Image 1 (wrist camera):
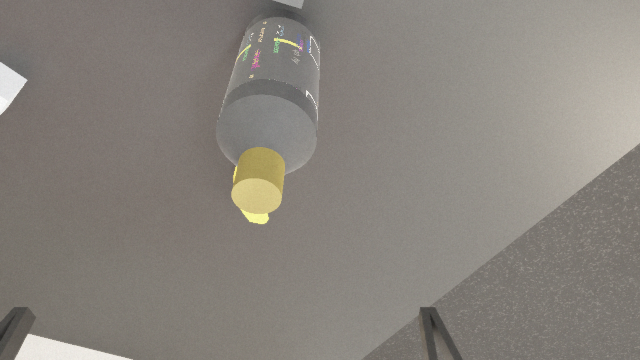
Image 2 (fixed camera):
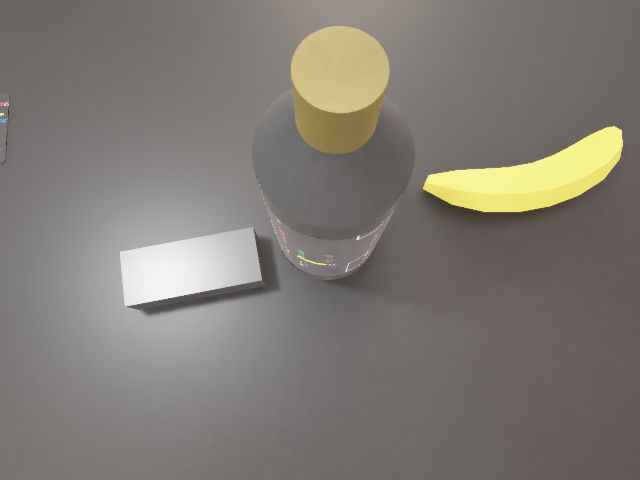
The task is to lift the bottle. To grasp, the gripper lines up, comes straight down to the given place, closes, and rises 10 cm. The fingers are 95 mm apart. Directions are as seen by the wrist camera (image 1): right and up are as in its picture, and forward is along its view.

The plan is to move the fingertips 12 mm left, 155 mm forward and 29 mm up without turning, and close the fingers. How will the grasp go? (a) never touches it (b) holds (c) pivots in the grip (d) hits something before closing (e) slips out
b
